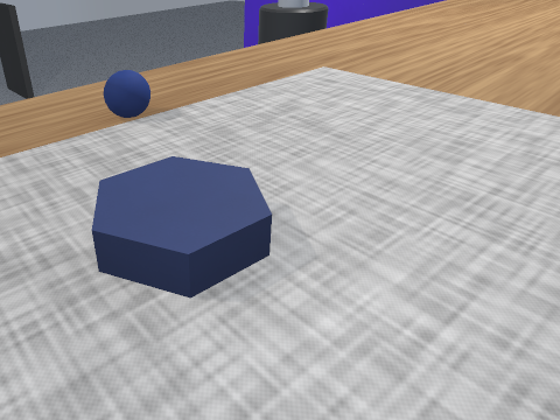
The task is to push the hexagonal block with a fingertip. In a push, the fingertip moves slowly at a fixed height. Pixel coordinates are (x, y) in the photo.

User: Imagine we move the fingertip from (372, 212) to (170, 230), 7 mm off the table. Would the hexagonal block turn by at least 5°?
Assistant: Yes.
